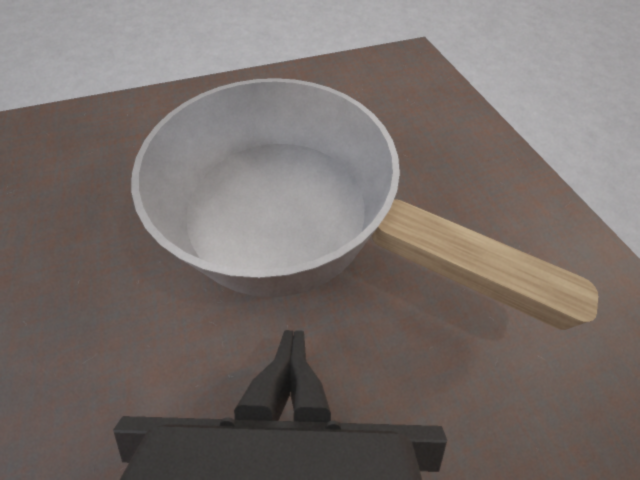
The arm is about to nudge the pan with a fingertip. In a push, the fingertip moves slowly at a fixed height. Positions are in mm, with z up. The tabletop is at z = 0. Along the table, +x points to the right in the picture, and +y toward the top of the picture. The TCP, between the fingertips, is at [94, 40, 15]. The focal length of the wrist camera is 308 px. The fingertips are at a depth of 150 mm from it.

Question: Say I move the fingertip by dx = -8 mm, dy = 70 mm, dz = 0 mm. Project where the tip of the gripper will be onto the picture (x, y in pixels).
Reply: [286, 227]

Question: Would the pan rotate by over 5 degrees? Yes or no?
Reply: No

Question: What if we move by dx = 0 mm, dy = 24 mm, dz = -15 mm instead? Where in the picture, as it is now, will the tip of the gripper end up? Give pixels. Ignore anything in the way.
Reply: [296, 310]

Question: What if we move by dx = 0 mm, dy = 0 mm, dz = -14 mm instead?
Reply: [295, 354]
